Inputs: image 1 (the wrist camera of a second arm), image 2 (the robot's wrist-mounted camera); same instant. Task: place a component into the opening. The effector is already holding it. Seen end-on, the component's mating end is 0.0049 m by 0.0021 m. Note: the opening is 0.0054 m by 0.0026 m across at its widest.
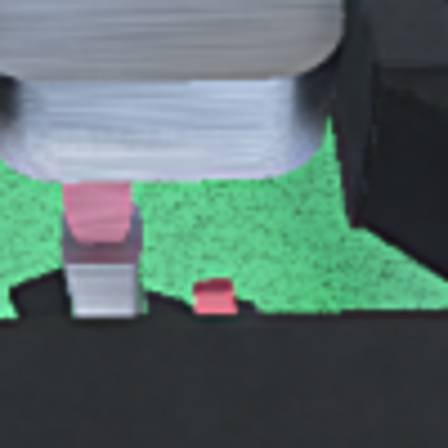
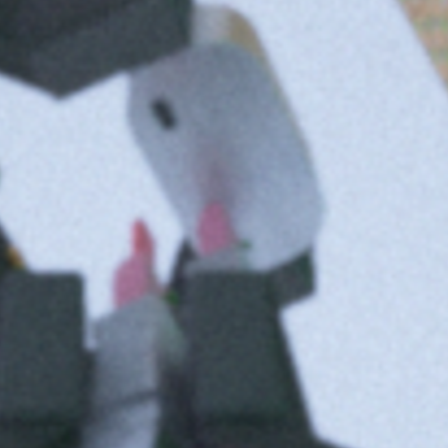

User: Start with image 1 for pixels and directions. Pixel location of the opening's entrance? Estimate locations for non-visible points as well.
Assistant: (262,136)
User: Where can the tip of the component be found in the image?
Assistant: (213,285)
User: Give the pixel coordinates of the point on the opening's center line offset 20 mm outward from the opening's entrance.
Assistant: (253,239)
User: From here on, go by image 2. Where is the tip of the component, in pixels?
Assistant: (144,232)
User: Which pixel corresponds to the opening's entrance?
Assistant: (164,115)
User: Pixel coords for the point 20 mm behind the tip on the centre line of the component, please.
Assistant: (142,303)
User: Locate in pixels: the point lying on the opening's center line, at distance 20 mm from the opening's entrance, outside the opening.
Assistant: (166,180)
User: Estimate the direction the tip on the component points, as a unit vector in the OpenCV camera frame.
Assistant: [-0.03, -0.56, 0.83]
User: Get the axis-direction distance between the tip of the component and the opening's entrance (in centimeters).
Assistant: 2.08 cm
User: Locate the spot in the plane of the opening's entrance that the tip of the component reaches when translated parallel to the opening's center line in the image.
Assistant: (144,161)
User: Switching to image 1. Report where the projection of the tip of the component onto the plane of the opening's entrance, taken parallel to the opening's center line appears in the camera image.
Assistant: (218,181)
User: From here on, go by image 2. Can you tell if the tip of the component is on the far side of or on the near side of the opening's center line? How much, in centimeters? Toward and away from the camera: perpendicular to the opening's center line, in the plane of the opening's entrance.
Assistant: far side, 0.71 cm
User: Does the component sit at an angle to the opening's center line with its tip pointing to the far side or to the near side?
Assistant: far side
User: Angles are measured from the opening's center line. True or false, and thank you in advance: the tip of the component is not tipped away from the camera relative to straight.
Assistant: False
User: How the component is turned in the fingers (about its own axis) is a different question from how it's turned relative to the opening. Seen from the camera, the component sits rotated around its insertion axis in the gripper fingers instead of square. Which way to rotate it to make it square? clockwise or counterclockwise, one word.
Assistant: clockwise
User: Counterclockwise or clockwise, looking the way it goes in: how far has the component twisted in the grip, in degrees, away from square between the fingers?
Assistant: counterclockwise, 26 degrees
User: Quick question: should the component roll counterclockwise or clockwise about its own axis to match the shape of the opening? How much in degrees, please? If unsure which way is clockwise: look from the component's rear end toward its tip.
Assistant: counterclockwise, 1 deg
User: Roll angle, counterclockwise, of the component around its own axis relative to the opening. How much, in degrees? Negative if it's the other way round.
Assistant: -1
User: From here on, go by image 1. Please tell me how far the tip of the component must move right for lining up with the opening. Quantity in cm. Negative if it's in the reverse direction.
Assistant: 0.44
